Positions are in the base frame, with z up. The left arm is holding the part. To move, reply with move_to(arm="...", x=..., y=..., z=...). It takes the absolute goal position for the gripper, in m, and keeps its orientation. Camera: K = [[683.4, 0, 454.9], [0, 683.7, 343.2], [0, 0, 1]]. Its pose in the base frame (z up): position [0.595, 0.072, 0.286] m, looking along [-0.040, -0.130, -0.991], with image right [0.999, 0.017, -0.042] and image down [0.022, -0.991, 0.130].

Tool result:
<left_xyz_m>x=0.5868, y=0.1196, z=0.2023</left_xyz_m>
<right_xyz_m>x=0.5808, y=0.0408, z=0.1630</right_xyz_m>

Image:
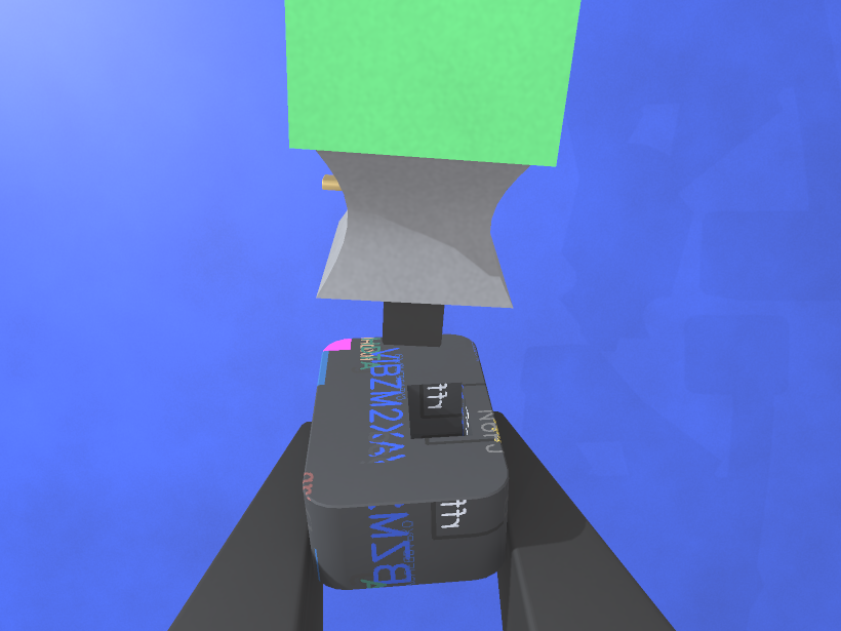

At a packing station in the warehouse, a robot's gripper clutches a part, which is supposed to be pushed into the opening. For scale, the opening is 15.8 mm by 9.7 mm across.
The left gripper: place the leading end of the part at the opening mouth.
move_to(arm="left", x=0.5906, y=0.1049, z=0.1952)
